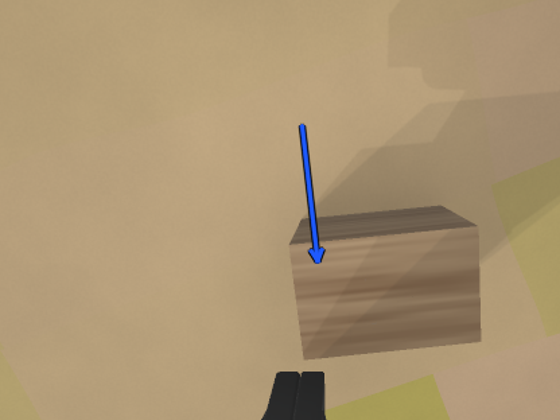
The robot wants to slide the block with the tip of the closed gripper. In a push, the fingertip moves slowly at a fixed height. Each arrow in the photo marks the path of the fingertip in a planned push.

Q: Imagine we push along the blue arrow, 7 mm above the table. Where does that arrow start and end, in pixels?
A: From (302, 126) to (317, 260)

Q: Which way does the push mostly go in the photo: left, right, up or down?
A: down

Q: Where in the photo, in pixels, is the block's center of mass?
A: (380, 273)

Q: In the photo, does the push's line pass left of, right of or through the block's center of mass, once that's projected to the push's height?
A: Left of it

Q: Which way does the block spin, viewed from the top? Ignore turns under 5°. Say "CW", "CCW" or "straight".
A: CCW
